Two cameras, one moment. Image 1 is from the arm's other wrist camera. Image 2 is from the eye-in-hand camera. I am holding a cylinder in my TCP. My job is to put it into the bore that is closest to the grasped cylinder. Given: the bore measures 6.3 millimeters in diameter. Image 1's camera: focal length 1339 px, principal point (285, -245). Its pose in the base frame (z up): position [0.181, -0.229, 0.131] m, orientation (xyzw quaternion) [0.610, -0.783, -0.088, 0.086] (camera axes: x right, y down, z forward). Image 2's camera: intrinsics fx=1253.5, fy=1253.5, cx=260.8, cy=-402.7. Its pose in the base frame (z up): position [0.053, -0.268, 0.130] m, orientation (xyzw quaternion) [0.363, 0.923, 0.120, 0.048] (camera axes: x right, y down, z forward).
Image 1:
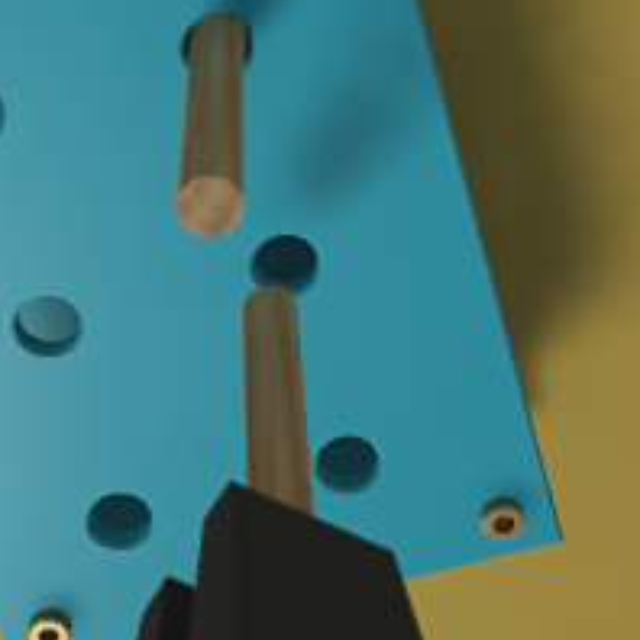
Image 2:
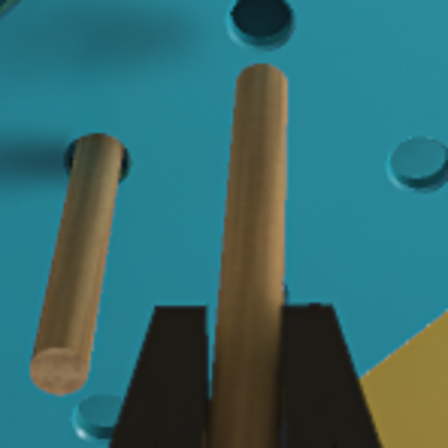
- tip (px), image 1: (269, 309)
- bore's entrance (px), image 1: (286, 265)
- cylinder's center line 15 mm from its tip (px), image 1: (276, 426)
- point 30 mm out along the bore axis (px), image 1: (297, 510)
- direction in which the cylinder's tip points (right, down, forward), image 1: [-0.05, -0.22, 0.98]
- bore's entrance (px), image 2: (260, 21)
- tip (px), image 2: (261, 86)
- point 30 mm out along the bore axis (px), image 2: (260, 244)
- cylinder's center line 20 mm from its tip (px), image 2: (253, 242)
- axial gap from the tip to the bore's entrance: 7.7 mm
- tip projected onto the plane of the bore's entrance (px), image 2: (261, 38)
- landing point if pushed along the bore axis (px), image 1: (268, 258)
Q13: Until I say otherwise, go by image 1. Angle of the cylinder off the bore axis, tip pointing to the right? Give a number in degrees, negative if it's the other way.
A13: -1
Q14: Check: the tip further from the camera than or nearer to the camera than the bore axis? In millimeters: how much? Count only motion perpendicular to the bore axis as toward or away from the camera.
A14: 0.9 mm nearer
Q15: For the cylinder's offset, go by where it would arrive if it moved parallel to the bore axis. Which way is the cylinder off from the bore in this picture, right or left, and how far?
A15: Left, 1.7 mm
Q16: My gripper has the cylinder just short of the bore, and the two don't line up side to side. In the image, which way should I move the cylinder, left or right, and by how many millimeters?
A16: Right, 1.7 mm
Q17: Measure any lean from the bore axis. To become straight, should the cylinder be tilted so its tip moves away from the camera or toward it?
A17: It should be tilted so its tip moves toward the camera.
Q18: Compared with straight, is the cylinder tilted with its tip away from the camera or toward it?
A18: It's tilted with its tip away from the camera.
